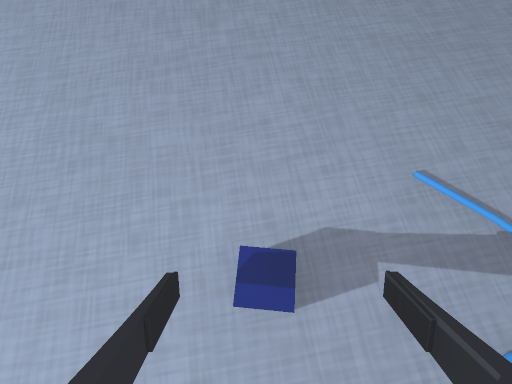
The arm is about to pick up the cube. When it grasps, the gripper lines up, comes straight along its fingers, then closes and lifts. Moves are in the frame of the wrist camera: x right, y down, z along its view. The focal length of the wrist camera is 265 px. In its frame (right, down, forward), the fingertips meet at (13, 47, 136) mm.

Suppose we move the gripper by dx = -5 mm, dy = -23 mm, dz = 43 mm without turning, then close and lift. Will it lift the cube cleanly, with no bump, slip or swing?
No
